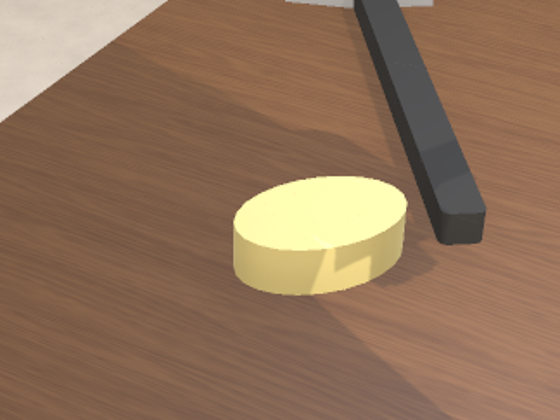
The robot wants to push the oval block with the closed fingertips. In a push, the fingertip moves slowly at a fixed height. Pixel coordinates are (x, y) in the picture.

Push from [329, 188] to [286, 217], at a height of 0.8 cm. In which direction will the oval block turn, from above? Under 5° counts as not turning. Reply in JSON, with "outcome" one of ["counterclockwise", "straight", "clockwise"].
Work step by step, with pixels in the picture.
In the picture, it goes mostly left.
The center of mass is at [320, 233]. Projected to the push's height, it's at [319, 240].
The push's line passes above the center of mass.
Pushing left, above the center of mass, turns it counterclockwise.
Answer: {"outcome": "counterclockwise"}
